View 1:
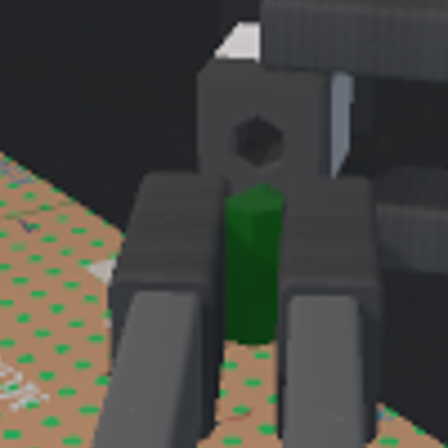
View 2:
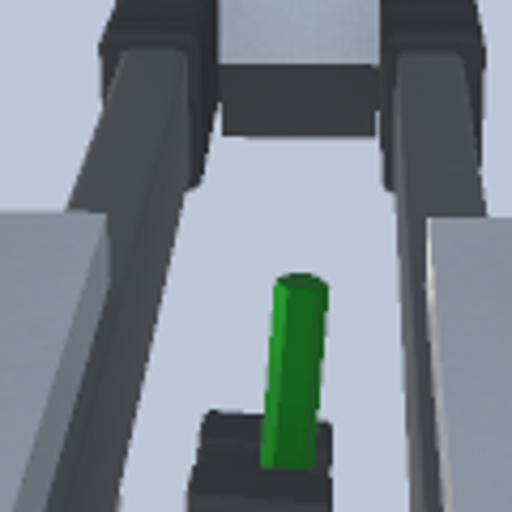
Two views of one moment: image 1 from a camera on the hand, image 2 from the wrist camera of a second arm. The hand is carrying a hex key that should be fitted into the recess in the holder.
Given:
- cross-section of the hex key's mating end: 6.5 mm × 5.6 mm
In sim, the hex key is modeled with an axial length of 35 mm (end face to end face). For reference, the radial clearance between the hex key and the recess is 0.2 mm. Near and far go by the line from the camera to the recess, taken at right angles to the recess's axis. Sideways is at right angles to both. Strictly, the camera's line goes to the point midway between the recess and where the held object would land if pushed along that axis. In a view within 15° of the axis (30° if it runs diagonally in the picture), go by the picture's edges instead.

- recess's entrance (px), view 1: (258, 145)
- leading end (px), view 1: (263, 206)
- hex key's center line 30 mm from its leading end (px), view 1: (254, 299)
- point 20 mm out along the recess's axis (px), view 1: (222, 203)
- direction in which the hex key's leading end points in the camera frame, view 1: [0.02, -0.40, 0.92]
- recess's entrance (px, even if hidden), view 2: (301, 110)
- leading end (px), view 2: (302, 279)
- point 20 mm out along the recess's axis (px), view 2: (301, 264)
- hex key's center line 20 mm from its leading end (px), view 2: (288, 441)
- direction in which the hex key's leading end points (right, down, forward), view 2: [0.08, -0.98, -0.17]
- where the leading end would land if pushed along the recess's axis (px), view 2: (302, 127)
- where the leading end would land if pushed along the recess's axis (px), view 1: (295, 149)

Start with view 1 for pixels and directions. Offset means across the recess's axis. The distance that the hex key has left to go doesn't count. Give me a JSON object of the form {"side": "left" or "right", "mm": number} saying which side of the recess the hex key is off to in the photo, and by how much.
{"side": "right", "mm": 4.5}

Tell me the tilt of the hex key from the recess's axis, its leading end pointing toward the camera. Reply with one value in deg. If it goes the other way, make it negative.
-9

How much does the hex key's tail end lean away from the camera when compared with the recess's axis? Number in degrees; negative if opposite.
-9

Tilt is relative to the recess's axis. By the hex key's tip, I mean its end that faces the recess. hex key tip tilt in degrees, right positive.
-7

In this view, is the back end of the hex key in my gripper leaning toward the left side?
No

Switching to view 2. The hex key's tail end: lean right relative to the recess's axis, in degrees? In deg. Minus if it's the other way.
-5
